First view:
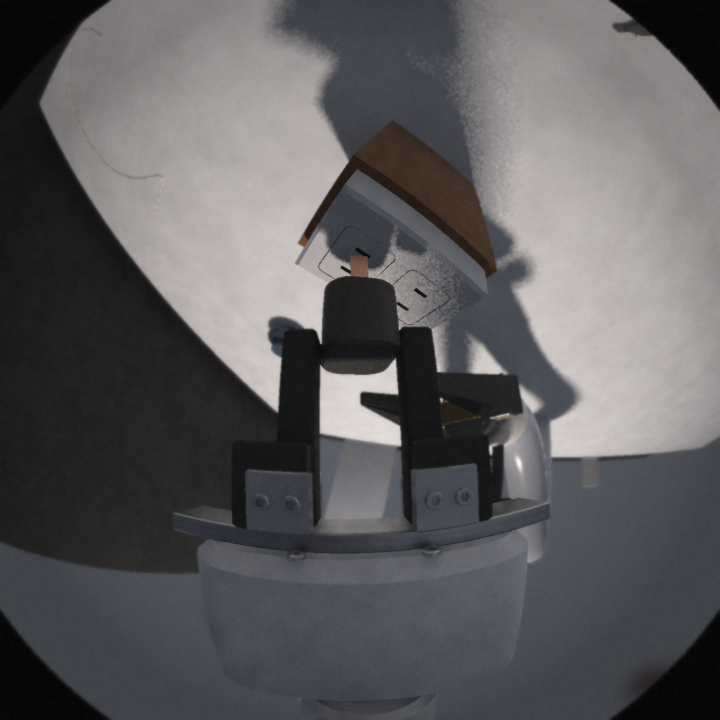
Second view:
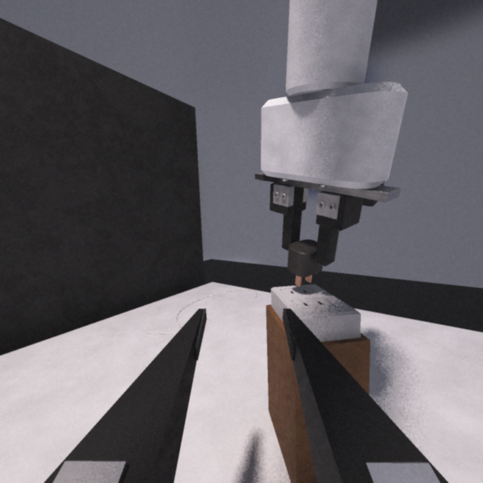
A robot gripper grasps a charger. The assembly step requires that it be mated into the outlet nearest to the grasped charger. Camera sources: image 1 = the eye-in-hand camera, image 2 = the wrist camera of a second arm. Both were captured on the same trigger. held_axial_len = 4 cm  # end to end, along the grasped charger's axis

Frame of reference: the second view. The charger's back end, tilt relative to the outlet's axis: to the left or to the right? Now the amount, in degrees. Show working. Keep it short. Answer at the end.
Tip at (303, 283)
30 mm back along its center line: (305, 255)
If it were straight, that would be at (302, 252)
The difference has a component of 2.9 px to the right
At about 1.13 px/mm, that's 2.9 / 1.13 = 2.6 mm
Its back end leans asin(2.6 / 30) = 5° that way, so its tip points to the left
Final answer: 5° right

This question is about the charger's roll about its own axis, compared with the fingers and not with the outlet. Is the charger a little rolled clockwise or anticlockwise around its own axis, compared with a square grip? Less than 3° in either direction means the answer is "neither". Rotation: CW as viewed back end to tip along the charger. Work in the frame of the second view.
Clockwise

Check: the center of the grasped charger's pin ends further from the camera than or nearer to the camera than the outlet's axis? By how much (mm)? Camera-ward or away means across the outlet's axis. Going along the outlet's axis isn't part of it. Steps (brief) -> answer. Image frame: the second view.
The second view: tip at (303, 283), outlet at (298, 291)
The first view: tip at (356, 267), outlet at (354, 262)
Let g be the gap along the axis, d the offset away from the second view's camera, and s the offset to the right in the second view
s ≈ 4.4 mm
In the second view it looks 8.0 mm out along the axis: 0.95 g + 0.31 d = 8.0
In the first view it looks 1.3 mm across the axis (right is positive): -0.8 d + 0.59 s = 1.3
Solving: g = 7.9 mm, d = 1.6 mm
Final answer: 1.6 mm further

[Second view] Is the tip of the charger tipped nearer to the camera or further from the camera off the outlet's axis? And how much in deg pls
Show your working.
If it were straight, the charger would be seen about 74° from end-on
It's seen about 57° from end-on
Its back end leans 74 - 57 = 17° nearer to the camera, so its tip points further from the camera
Final answer: 17° further

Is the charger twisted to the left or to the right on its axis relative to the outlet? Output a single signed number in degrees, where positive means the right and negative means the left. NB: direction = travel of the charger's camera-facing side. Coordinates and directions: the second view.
+22

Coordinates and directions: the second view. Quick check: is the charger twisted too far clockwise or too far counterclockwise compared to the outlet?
counterclockwise
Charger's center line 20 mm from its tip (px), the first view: (357, 310)
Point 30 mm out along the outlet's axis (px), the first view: (334, 312)
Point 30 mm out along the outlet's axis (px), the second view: (298, 260)
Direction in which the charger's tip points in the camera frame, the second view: [0.02, 0.91, 0.41]
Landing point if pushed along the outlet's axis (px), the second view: (303, 291)
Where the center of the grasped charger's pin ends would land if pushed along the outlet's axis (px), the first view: (360, 255)
